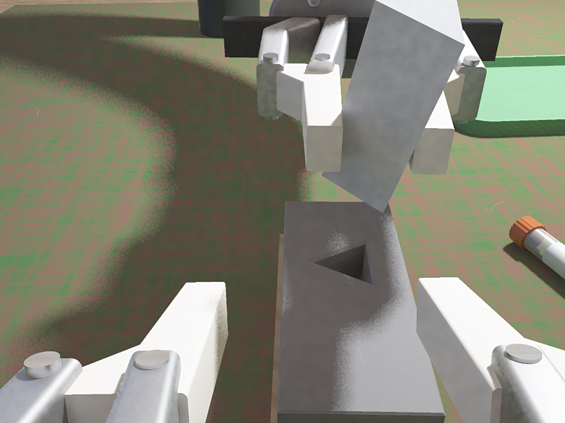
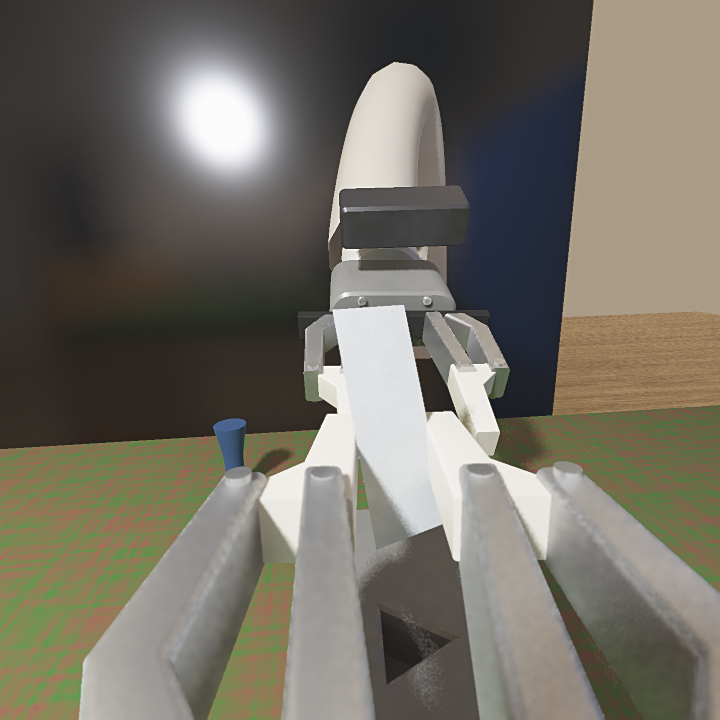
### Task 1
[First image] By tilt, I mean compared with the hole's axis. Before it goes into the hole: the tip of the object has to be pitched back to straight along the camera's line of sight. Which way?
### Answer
Toward the lens

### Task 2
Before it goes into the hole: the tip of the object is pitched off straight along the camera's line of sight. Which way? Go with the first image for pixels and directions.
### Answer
Away from the lens

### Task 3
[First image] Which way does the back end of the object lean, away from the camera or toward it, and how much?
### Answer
Toward the camera, 19 degrees.

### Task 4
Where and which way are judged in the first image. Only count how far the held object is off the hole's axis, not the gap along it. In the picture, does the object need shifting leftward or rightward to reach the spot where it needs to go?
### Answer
It needs shifting leftward.

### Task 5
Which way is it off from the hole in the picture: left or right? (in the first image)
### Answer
Right

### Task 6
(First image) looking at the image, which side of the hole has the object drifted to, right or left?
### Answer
right

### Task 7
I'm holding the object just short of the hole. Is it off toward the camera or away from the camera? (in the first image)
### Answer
It's off toward the camera.

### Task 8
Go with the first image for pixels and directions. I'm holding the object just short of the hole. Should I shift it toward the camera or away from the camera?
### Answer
I should shift it away from the camera.

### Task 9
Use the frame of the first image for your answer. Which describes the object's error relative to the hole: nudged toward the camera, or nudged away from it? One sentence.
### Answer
It's nudged toward the camera.

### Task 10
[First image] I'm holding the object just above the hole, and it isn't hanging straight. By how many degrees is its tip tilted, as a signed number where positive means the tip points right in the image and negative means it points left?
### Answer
-11°

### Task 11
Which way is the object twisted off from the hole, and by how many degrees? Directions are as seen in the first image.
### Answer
Clockwise, 2°

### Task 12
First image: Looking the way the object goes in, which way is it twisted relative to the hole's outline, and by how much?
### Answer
Clockwise, 2°
